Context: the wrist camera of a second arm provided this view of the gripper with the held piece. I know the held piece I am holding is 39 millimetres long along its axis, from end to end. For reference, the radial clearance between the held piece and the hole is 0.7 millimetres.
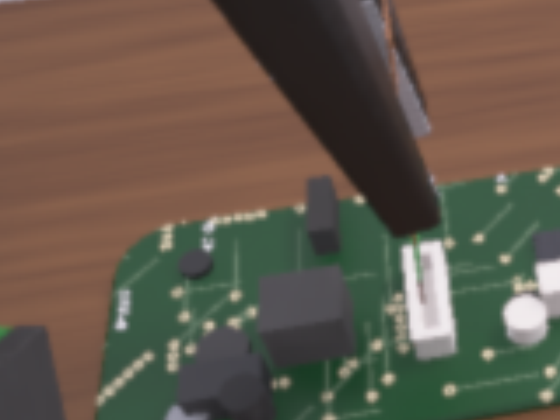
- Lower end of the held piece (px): (419, 272)
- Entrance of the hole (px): (426, 288)
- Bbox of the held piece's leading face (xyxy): [413, 242, 425, 304]
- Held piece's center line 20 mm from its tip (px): (403, 152)
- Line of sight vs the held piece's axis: 45 degrees
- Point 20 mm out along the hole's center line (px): (402, 194)
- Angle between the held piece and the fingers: 14 degrees
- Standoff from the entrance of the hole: 7.7 mm
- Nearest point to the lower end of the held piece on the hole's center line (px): (418, 255)
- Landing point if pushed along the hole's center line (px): (427, 305)

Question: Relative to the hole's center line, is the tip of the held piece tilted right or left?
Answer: Left

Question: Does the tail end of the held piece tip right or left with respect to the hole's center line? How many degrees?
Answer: 5 degrees right

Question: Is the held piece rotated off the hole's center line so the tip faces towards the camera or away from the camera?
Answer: Towards

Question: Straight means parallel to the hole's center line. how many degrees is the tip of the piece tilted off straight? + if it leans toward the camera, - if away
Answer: +7°

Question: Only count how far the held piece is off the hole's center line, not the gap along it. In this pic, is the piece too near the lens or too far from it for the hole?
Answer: Too near
